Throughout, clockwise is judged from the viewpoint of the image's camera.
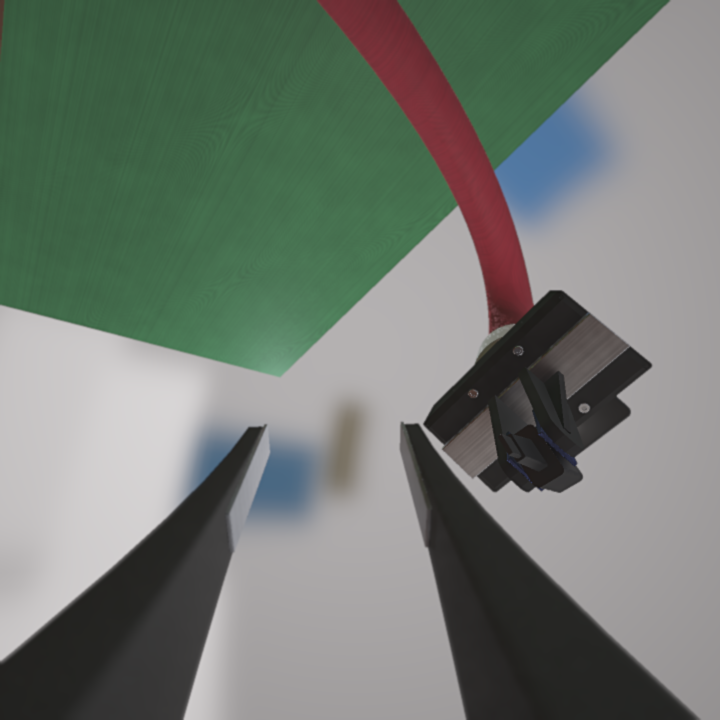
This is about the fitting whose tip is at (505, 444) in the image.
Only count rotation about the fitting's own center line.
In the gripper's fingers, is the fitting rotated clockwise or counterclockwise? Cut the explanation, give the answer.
clockwise
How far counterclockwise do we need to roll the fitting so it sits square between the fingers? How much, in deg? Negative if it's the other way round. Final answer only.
+6
